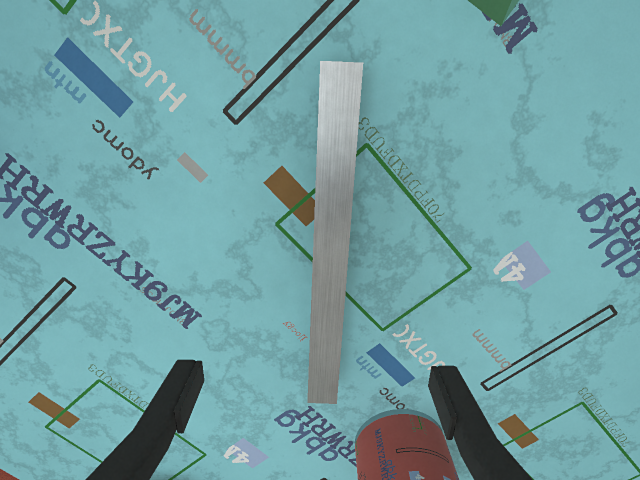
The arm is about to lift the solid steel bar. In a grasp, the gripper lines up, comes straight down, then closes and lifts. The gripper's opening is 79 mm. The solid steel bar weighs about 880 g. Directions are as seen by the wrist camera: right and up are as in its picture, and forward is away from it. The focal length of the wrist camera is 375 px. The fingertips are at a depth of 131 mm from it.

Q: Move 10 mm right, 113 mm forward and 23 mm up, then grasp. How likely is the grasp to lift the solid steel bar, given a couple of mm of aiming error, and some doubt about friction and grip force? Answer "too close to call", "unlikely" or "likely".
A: likely
